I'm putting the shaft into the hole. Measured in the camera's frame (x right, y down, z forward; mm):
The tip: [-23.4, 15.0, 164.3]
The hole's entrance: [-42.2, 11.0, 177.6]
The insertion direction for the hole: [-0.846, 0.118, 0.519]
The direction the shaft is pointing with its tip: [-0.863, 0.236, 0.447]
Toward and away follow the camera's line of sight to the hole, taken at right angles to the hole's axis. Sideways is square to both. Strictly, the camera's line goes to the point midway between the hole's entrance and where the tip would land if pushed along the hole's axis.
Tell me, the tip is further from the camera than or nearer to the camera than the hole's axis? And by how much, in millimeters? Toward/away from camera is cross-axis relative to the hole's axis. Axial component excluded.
1.5 mm nearer

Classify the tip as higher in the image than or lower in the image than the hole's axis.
Lower

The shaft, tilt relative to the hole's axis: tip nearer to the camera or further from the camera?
Nearer

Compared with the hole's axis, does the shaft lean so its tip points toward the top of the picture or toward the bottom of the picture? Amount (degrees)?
7° down
